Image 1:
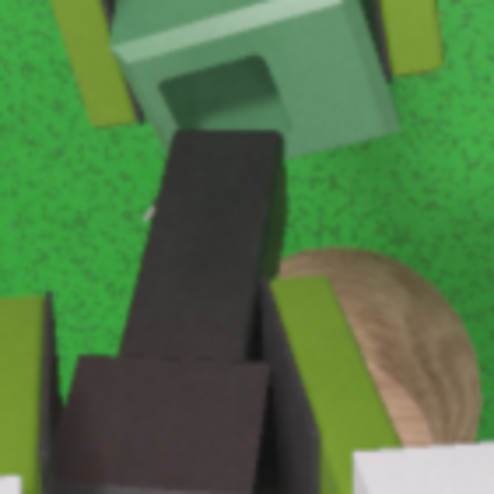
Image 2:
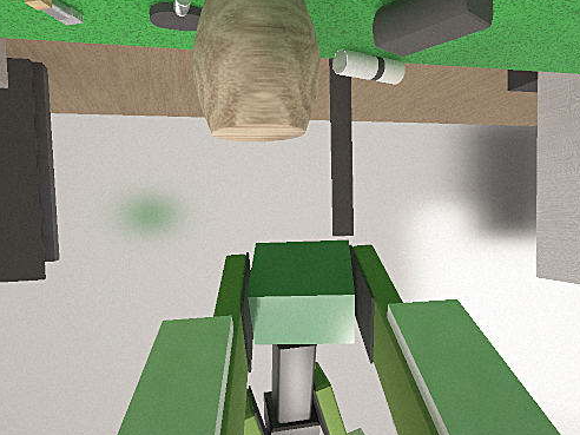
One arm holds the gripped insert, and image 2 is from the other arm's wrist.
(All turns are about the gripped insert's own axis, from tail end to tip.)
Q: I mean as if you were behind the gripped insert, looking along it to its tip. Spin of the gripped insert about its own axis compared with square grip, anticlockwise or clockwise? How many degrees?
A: Anticlockwise, 5.5°
